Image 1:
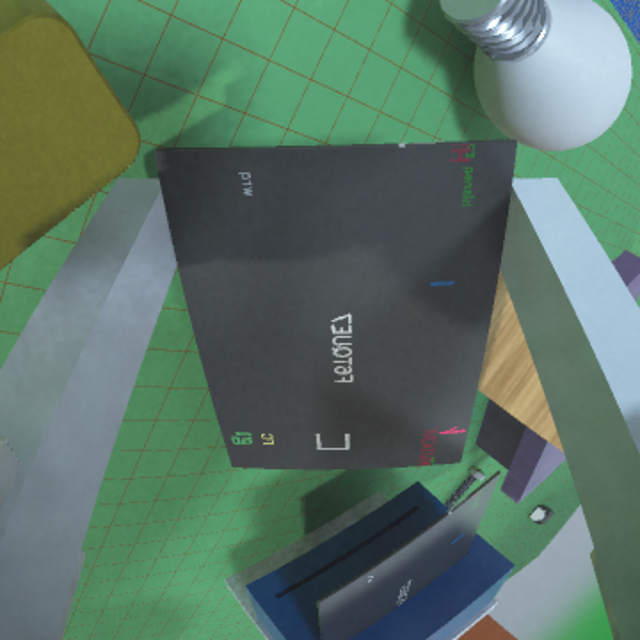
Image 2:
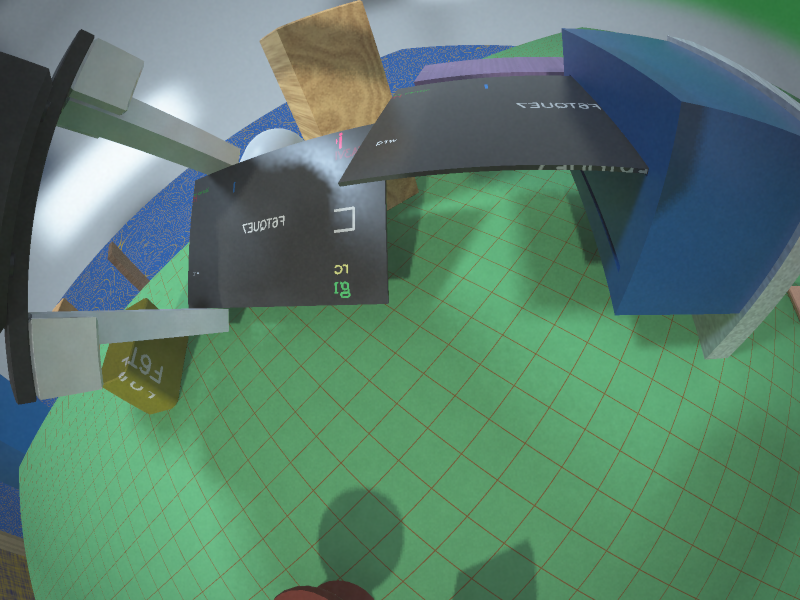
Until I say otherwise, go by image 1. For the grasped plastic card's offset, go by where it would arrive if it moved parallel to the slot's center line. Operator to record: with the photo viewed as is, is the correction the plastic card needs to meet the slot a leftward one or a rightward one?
Rightward
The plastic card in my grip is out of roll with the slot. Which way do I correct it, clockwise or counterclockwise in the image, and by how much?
Counterclockwise, by 37°.
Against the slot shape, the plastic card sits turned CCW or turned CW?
CW
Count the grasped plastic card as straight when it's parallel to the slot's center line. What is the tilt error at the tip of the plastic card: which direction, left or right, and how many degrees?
Right, 2°
